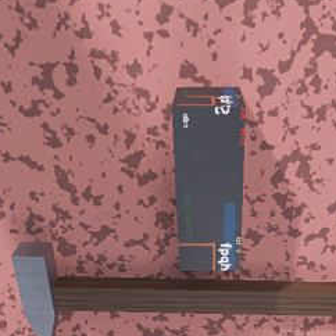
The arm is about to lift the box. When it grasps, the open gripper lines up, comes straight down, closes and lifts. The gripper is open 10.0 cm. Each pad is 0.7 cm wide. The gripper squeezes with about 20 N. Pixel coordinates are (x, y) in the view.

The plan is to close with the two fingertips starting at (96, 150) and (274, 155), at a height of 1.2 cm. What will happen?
It's held firmly, and lifts cleanly.
